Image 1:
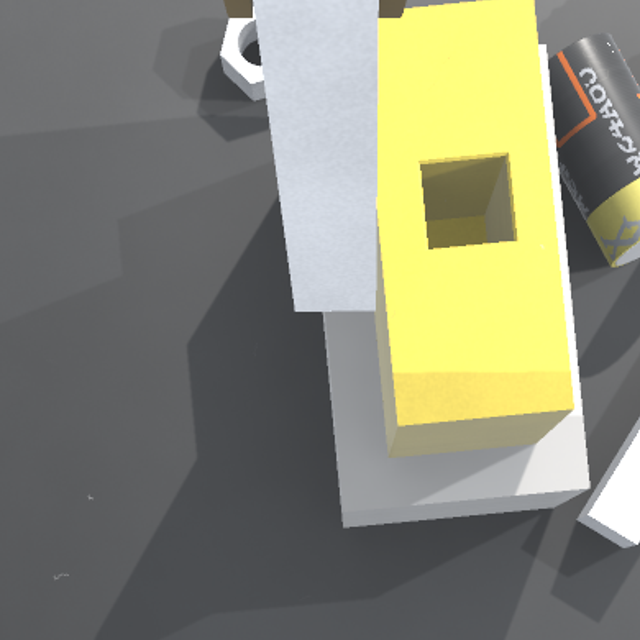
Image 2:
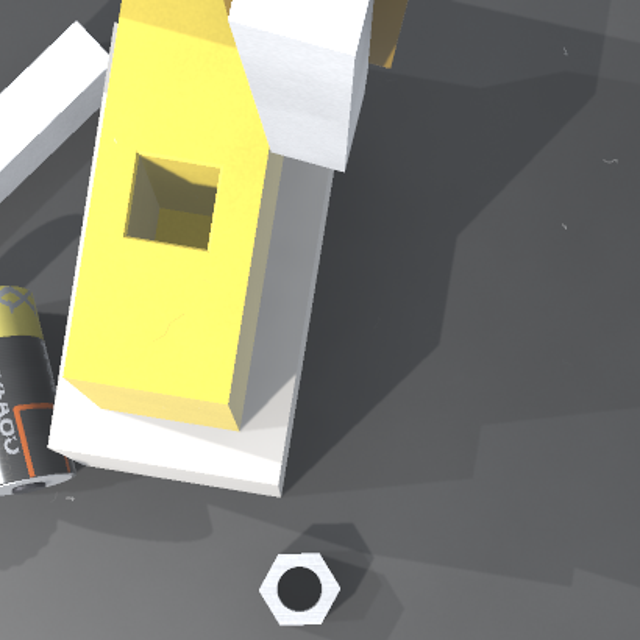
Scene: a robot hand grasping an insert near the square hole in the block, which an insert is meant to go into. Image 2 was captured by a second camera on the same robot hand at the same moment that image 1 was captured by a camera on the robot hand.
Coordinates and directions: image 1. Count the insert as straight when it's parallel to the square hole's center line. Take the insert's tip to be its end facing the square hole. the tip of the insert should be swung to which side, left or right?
left
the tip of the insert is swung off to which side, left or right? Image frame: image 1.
right
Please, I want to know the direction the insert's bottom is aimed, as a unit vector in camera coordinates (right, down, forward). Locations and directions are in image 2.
[0.01, -0.24, 0.97]
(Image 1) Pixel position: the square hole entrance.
(467, 201)
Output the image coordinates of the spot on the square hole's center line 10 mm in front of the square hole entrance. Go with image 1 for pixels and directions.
(473, 181)
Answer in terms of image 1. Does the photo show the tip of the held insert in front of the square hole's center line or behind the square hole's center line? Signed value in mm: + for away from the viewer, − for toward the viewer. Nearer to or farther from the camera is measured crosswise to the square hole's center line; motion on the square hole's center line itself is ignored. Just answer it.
-21
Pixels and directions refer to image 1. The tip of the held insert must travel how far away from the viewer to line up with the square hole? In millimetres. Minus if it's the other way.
21
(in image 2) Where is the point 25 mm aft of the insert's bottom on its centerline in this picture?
(315, 95)
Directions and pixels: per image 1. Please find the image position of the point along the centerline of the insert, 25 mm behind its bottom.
(330, 195)
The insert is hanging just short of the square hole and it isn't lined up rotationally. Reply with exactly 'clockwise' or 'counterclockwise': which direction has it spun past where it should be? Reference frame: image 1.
clockwise
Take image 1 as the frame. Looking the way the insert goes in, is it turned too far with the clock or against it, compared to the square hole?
With it
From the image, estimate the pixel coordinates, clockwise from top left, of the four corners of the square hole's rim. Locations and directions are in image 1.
(420, 163), (506, 154), (514, 239), (428, 248)
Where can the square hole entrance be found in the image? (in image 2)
(173, 201)
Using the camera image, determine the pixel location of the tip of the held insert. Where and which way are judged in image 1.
(335, 274)
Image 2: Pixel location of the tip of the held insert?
(317, 122)
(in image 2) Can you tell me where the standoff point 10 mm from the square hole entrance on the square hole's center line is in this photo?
(167, 183)
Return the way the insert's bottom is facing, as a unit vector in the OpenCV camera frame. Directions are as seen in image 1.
[0.05, 0.23, 0.97]
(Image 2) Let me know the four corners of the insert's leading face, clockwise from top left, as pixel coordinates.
(289, 72), (364, 93), (344, 172), (271, 152)
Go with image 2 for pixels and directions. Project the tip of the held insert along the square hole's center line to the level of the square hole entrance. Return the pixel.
(316, 148)
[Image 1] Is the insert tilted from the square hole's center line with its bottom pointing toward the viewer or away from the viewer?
toward
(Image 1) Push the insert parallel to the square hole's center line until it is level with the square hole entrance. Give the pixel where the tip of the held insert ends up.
(335, 294)
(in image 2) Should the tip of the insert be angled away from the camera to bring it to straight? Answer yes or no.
no
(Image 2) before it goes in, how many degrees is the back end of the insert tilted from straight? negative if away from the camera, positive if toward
+12°
